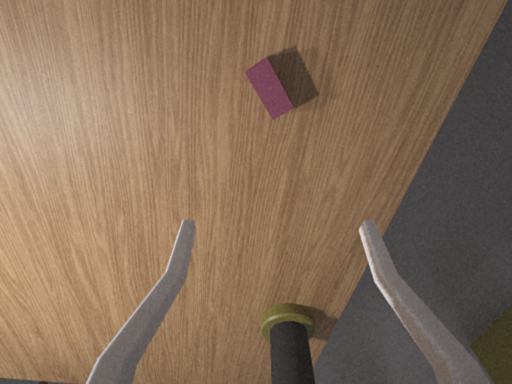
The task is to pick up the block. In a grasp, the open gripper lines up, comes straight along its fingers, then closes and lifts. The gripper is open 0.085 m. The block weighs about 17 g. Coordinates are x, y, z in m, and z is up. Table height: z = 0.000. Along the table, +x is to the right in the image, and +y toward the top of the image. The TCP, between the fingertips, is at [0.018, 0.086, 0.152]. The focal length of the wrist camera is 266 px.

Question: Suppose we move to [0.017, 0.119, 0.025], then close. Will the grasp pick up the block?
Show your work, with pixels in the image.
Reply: Open fingertips: [220, 99] and [319, 100]
Their height above the table: 0.025 m
Way in: clear.
Between the pads: nothing. They close 0.004 m short of it.
Answer: No.
